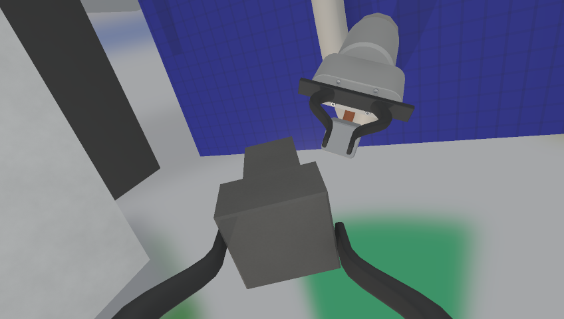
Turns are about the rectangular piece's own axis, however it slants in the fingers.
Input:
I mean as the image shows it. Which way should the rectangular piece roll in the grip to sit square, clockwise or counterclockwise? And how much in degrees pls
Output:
12.8° clockwise

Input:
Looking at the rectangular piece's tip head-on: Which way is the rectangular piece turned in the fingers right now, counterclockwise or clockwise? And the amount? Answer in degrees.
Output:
12.8° clockwise
